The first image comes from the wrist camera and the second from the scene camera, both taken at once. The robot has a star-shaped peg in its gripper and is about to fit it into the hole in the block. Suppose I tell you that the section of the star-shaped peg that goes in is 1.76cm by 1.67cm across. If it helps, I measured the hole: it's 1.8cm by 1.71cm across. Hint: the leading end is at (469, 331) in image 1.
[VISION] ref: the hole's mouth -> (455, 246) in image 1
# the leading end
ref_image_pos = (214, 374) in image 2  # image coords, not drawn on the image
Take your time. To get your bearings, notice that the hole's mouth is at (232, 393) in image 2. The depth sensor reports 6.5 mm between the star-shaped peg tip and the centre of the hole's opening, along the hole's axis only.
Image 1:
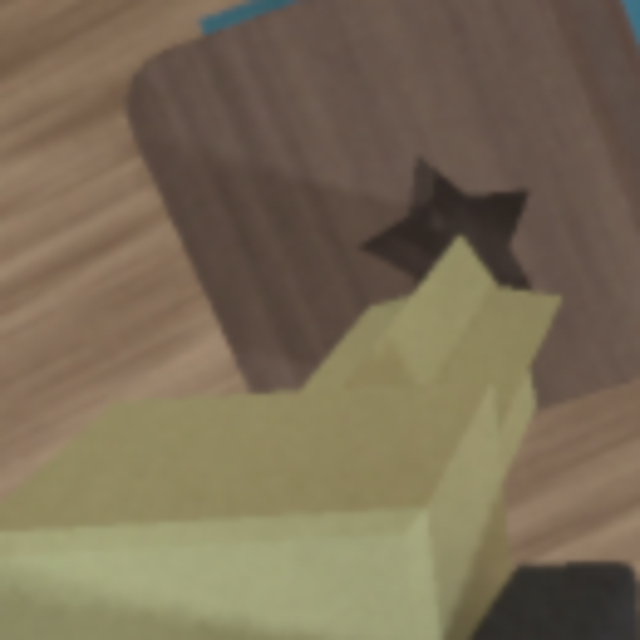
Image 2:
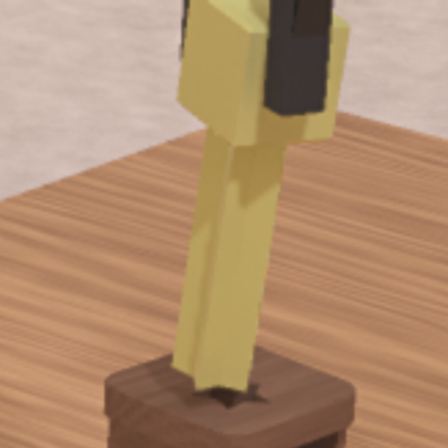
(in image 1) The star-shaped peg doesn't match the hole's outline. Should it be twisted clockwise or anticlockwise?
anticlockwise
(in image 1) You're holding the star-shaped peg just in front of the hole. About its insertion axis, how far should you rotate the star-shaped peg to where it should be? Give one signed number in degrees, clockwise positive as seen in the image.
-17°
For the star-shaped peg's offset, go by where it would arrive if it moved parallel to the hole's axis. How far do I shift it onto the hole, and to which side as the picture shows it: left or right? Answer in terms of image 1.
2.7 mm to the left
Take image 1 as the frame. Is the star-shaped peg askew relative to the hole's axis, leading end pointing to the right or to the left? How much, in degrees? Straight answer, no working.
7 deg left
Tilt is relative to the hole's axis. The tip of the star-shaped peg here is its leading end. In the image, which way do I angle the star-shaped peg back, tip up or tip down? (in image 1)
Tip up
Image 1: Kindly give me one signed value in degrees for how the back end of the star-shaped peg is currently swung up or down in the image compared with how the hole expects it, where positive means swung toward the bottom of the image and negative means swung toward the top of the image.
-2°
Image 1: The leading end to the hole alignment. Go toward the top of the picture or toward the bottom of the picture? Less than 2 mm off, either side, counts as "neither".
Up
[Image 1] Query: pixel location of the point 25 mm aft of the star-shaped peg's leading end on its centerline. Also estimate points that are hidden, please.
(421, 410)
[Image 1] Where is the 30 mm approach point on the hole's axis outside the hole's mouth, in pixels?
(351, 337)
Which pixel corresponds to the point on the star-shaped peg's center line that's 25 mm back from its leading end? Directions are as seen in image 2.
(230, 269)
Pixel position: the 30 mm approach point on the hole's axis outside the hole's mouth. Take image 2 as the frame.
(240, 263)
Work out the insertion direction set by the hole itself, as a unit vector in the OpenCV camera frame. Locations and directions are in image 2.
[-0.07, 0.89, 0.46]
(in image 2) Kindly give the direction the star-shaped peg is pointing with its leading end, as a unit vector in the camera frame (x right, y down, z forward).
[-0.16, 0.83, 0.53]
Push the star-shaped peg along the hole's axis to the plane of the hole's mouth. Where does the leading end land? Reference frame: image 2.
(212, 402)
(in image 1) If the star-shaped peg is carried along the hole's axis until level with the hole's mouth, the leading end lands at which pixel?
(488, 312)
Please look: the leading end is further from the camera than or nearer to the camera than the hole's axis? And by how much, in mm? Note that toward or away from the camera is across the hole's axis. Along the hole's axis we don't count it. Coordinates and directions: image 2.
5.6 mm nearer
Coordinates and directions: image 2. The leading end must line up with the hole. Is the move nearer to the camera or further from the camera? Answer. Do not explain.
Further
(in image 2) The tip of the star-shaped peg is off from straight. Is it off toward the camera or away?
away
